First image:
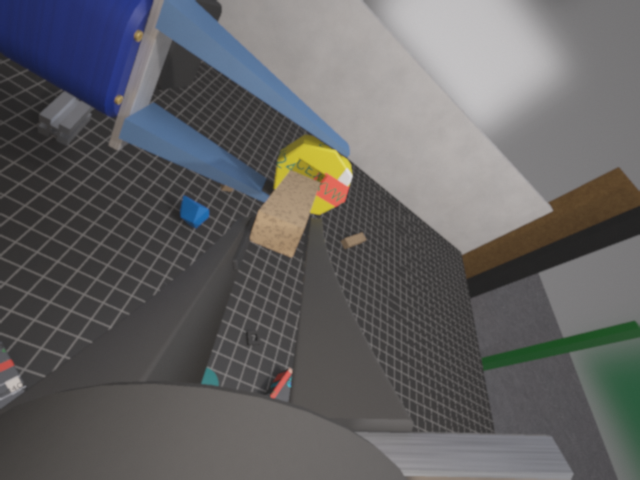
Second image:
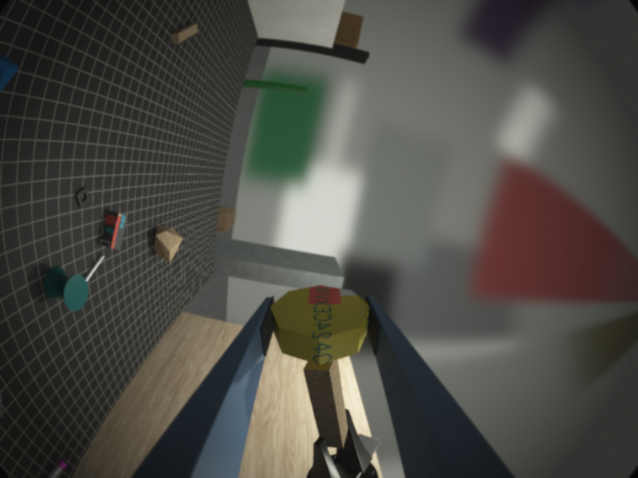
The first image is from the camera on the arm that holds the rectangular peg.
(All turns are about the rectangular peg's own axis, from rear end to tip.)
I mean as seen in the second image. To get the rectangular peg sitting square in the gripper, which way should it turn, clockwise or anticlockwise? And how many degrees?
clockwise, 21.0°
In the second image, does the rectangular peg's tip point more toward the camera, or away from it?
toward
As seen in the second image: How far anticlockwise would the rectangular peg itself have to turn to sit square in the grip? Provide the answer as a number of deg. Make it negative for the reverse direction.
-21.0
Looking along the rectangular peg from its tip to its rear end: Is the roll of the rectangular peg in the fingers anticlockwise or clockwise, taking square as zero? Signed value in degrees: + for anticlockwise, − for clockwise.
21.0
